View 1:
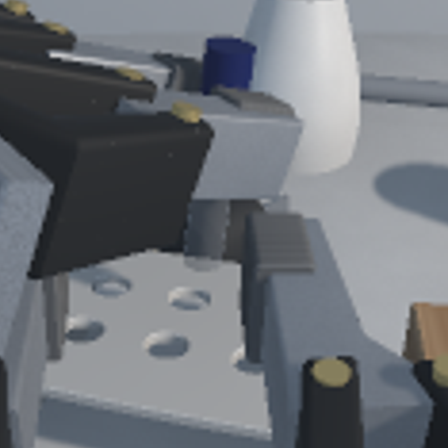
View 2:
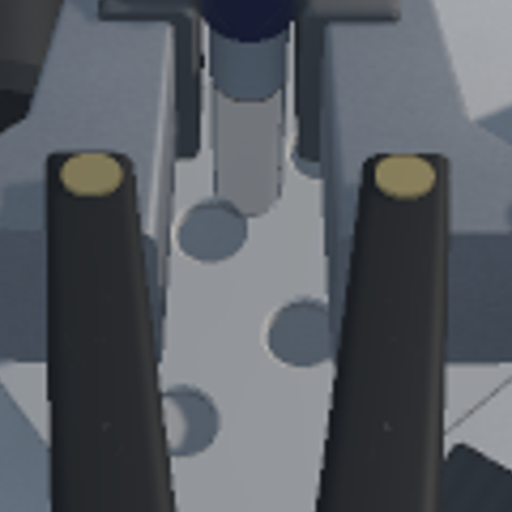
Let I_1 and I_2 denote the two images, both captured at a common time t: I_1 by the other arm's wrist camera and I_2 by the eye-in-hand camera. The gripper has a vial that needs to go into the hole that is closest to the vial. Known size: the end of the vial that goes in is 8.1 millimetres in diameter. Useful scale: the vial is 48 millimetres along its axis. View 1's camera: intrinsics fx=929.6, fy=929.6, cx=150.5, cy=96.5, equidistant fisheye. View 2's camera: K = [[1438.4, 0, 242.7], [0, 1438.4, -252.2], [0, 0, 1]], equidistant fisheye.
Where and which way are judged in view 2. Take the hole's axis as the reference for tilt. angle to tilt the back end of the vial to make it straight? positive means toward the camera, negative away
+2°

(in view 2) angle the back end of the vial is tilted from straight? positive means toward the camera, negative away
-2°

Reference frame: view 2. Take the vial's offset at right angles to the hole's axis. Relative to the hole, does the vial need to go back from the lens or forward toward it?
Back from the lens, 2.4 mm.

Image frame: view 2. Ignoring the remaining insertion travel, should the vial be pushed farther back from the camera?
Yes.

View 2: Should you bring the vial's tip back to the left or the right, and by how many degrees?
The right, 5°

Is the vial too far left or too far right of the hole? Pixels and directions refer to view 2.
right

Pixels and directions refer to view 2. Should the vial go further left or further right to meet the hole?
left
